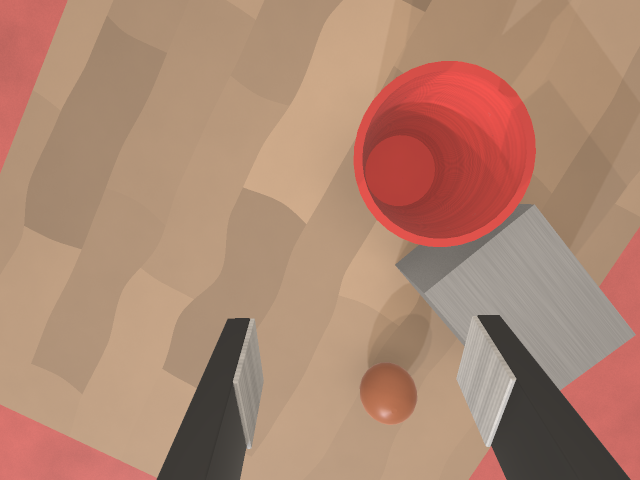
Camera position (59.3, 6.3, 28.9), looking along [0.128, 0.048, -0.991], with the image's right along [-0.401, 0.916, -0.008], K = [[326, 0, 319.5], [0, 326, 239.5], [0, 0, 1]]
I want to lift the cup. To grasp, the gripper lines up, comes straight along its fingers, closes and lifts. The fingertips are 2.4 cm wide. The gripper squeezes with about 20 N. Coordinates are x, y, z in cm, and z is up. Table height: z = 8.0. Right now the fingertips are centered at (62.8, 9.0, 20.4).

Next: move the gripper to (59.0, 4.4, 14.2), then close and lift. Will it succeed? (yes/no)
no

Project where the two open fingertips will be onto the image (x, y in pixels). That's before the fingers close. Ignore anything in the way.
(222, 171) and (347, 168)

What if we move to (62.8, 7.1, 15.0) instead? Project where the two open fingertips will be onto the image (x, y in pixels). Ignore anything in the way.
(243, 276) and (371, 274)

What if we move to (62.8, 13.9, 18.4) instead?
(401, 377) and (565, 375)

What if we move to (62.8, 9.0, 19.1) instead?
(268, 330) and (444, 328)
